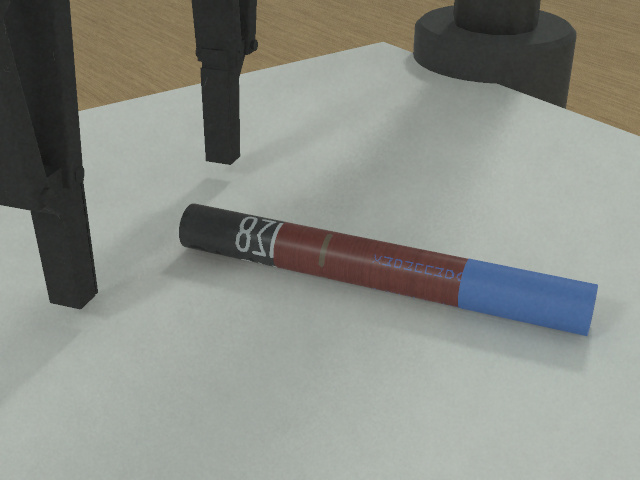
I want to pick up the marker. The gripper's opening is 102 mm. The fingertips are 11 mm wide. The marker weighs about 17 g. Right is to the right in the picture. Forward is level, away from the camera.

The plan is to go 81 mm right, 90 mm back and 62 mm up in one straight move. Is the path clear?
Yes
